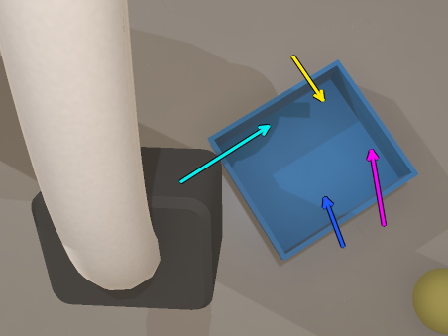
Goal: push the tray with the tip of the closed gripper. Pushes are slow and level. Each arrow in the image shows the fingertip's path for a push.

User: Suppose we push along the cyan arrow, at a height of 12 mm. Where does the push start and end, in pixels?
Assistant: From (181, 181) to (268, 126)

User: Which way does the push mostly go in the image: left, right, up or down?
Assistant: right

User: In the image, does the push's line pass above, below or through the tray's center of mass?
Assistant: Above it

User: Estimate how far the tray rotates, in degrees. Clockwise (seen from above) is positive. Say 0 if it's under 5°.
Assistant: 27
